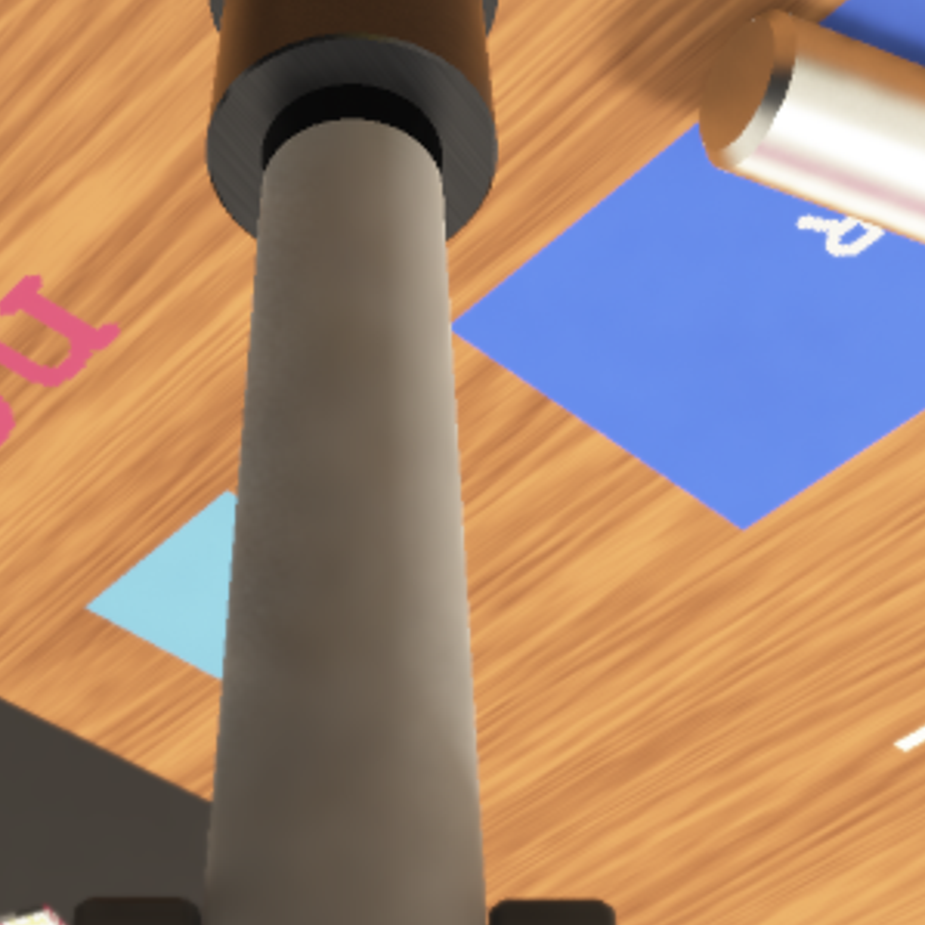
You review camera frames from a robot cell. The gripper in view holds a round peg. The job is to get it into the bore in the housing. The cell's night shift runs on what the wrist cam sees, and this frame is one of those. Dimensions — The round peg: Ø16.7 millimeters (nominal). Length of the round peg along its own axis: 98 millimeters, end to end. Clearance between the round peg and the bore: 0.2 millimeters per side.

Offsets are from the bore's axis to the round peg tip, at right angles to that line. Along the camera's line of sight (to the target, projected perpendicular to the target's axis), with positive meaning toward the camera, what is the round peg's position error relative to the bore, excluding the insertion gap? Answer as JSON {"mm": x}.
{"mm": -1}

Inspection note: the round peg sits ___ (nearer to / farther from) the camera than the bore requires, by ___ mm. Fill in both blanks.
Farther from, 1 mm

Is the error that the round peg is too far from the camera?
Yes
